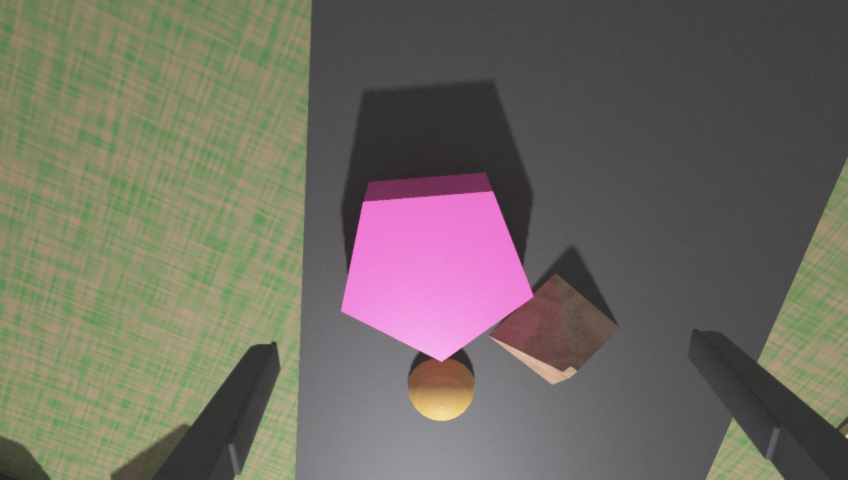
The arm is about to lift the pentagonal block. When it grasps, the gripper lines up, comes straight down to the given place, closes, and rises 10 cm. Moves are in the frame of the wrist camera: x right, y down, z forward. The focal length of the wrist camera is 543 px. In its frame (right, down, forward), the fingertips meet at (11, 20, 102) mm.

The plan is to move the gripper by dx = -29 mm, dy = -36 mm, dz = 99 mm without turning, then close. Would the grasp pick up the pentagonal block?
No

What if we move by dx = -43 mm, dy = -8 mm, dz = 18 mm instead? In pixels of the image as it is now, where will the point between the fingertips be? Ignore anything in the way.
(277, 295)

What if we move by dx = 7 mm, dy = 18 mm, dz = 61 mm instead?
(484, 368)

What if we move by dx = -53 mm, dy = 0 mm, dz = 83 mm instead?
(301, 298)

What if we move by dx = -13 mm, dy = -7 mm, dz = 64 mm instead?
(416, 283)

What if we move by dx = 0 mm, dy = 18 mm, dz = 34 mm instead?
(468, 393)

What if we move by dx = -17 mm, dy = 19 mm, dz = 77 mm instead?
(407, 358)

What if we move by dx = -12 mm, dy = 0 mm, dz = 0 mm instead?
(419, 349)
